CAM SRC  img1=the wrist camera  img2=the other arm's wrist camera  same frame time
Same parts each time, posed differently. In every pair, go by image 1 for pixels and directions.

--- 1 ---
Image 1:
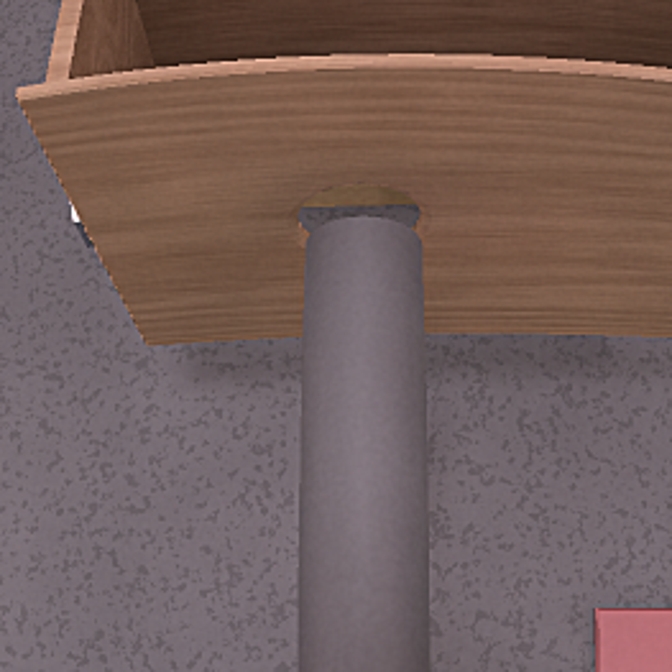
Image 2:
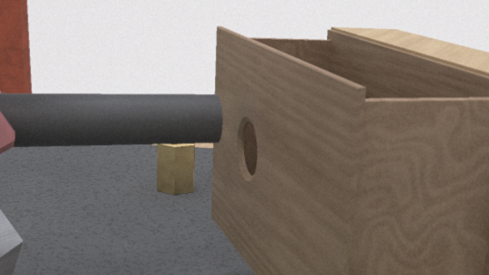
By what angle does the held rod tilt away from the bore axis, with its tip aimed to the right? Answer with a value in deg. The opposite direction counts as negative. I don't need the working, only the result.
2
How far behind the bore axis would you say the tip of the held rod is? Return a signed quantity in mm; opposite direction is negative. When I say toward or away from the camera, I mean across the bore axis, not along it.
-10.4
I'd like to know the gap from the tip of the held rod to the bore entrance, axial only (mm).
10.6

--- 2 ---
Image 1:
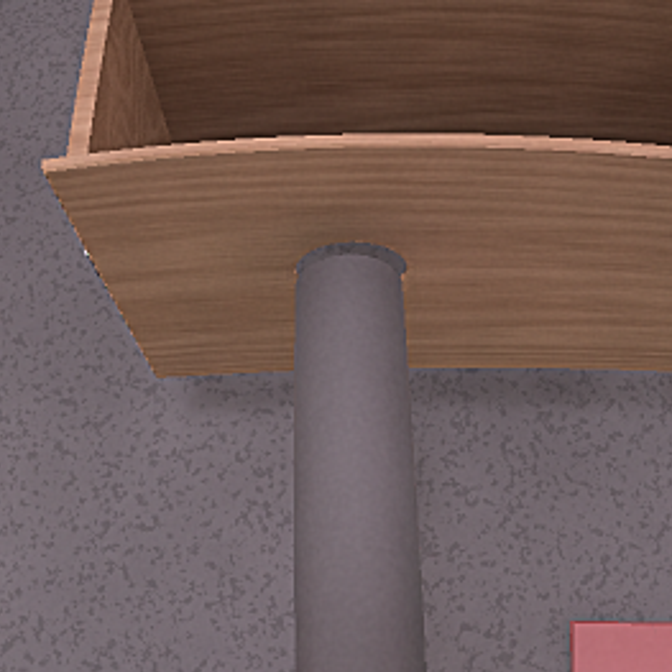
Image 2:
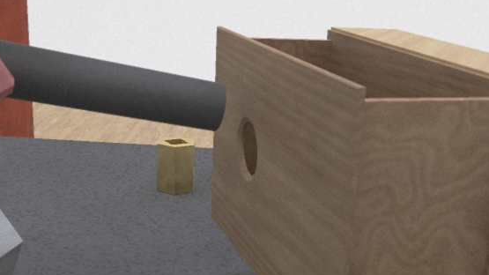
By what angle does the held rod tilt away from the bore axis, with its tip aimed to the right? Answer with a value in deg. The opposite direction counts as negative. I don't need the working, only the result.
0
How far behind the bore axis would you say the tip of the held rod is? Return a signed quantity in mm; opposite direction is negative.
-13.9
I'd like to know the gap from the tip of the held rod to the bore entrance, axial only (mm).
10.2

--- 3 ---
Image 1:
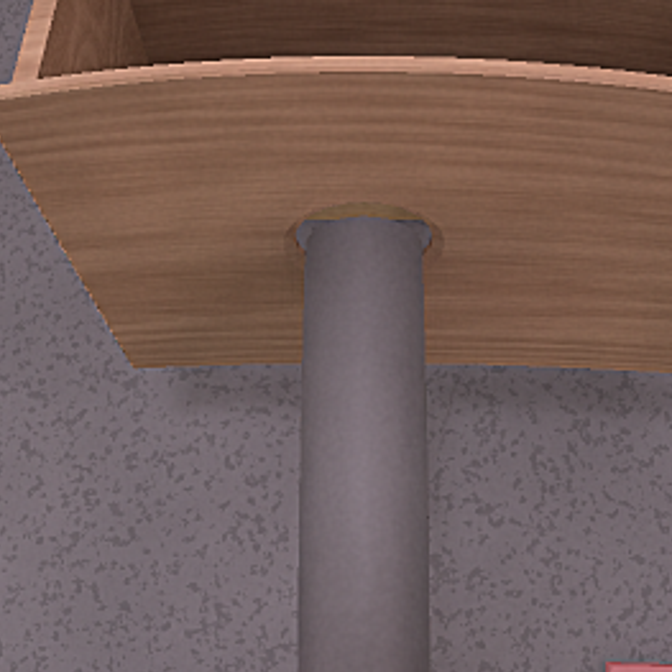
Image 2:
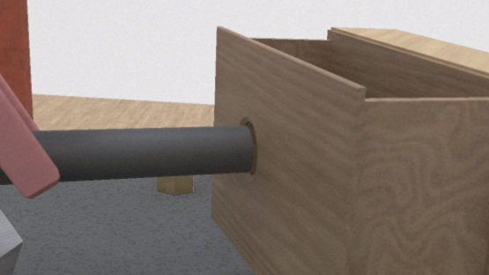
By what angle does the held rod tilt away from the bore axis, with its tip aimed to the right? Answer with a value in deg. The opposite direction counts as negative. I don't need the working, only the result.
0
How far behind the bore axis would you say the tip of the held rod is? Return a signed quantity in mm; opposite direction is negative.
0.0
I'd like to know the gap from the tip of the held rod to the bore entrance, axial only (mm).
0.3

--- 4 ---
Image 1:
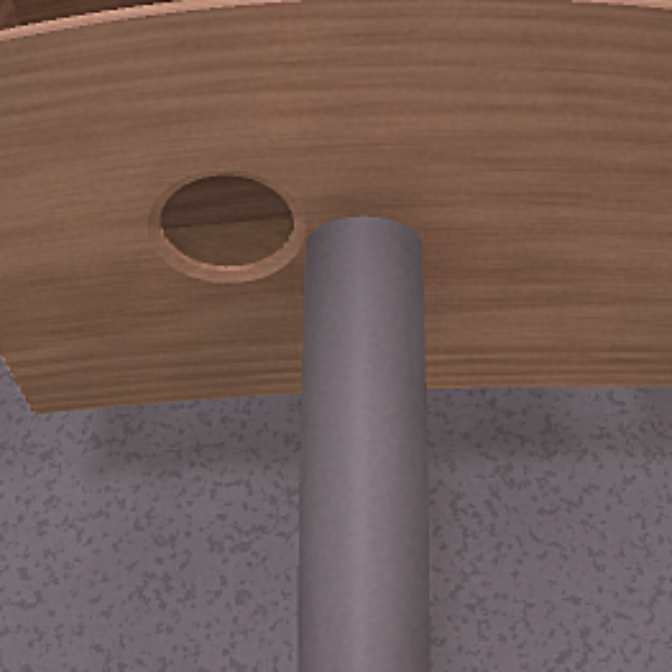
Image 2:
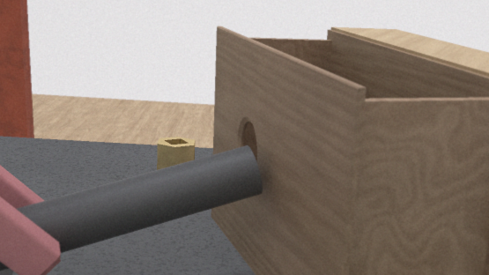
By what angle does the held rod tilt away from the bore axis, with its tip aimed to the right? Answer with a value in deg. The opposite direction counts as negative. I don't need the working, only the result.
1
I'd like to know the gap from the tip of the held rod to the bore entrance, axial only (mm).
3.6

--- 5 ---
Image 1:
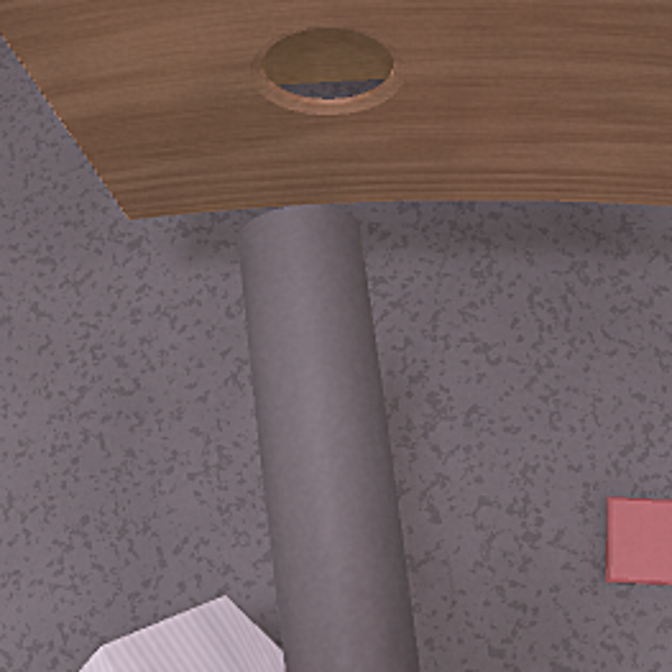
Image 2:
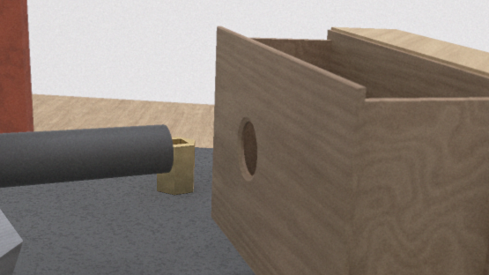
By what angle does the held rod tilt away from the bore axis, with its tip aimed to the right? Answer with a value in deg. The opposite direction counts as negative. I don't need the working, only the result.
-7
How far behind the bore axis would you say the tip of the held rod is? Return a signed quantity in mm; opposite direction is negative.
0.3
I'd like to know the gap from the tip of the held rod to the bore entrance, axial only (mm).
25.8
